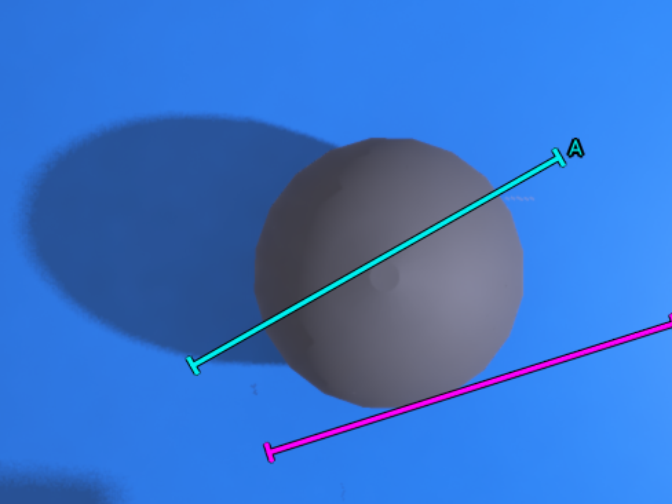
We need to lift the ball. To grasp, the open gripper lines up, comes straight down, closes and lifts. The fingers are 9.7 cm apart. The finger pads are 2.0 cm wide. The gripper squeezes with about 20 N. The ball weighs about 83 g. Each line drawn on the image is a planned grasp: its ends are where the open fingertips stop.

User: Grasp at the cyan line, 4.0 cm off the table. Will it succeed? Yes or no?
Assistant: Yes
